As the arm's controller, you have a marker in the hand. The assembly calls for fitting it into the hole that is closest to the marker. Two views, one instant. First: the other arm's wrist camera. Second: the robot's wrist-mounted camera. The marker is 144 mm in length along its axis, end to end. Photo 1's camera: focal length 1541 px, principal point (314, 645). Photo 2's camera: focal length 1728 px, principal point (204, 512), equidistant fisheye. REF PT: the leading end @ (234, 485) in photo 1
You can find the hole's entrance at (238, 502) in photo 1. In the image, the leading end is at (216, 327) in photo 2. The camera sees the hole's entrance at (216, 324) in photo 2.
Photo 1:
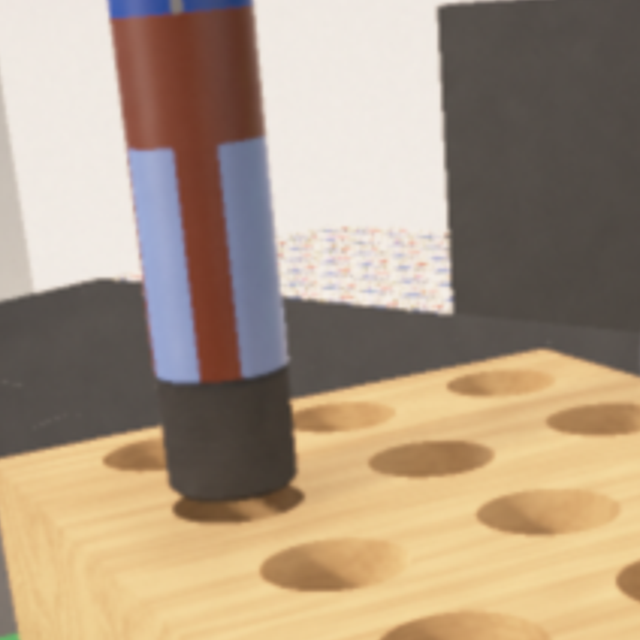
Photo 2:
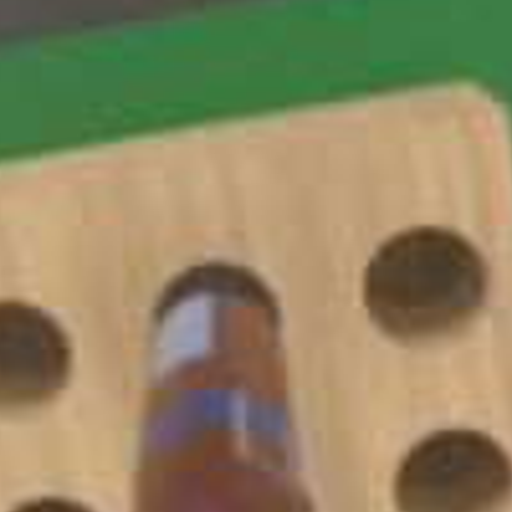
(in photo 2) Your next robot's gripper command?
It's lined up and straight, so slide it straight in.
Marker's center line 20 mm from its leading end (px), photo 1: (215, 316)
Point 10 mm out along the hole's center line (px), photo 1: (229, 420)
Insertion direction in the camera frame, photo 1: [0.09, 0.92, 0.39]
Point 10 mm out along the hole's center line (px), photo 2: (217, 345)
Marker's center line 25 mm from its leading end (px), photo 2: (217, 385)
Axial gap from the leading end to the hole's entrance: 2 mm
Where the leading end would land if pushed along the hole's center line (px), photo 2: (216, 322)
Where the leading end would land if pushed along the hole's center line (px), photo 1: (236, 502)
